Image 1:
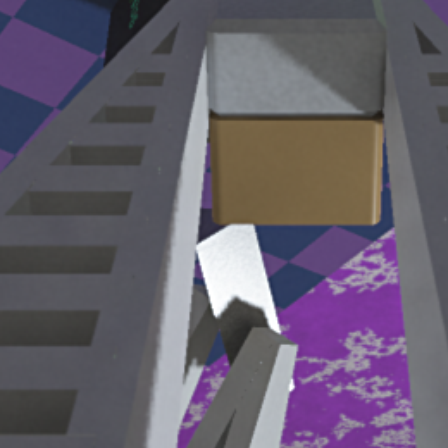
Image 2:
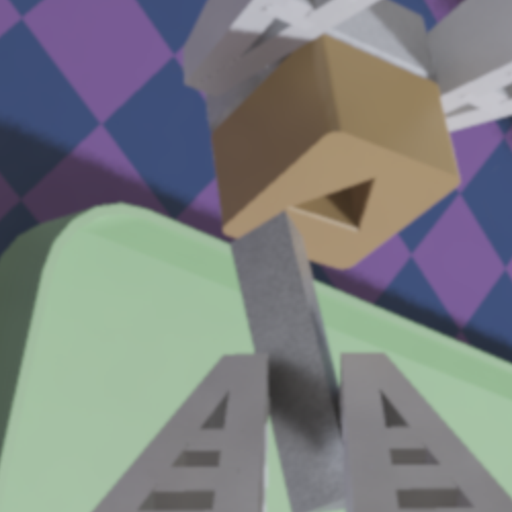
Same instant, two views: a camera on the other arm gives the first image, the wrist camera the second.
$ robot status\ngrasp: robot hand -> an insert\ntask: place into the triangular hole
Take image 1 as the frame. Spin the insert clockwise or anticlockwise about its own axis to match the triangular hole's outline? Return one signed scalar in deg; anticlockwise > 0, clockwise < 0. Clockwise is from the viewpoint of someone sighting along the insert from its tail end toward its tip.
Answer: -23

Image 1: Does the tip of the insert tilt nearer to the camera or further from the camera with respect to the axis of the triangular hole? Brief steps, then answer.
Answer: Tip at [212, 221]
10 mm back along its center line: [229, 284]
If it were straight, that would be at [215, 289]
The difference has a component of 3.4 px further from the camera
At about 4.7 px/mm, that's 3.4 / 4.7 = 0.7 mm
Its tail end leans asin(0.7 / 10) = 4° that way, so its tip points nearer to the camera
Answer: nearer

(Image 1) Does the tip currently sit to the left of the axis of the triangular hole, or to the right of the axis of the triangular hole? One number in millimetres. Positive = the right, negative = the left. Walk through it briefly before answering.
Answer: Tip at [212, 221], triangular hole at [296, 179]
Gap along the axis ≈ 6.0 mm
Pushed straight in, it lands at [211, 178]
Its miss has a component of 84.9 px to the left
Scale that way ≈ 8.32 px/mm
Offset = 84.9 / 8.32 = 10.2 mm
Answer: -10.2

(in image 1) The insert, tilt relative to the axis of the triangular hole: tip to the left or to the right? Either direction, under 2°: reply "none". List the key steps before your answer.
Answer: Tip at [212, 221]
10 mm back along its center line: [229, 284]
If it were straight, that would be at [215, 289]
The difference has a component of 14.4 px to the right
At about 7.92 px/mm, that's 14.4 / 7.92 = 1.8 mm
Its tail end leans asin(1.8 / 10) = 10° that way, so its tip points to the left
Answer: left

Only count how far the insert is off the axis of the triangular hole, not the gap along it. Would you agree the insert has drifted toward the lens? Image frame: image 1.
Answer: No

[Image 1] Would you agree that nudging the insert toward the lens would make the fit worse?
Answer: No
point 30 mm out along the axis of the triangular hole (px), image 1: [296, 379]
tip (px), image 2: [272, 230]
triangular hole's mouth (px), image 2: [340, 206]
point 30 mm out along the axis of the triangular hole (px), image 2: [385, 456]
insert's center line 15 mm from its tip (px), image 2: [305, 366]
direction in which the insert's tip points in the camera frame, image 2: [-0.22, -0.94, 0.25]
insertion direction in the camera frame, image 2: [-0.13, -0.90, 0.42]
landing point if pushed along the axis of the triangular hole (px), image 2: [265, 182]

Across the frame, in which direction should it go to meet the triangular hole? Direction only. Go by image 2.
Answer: right

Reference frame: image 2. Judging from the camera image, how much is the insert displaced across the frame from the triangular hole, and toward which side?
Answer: 7.6 mm toward the left
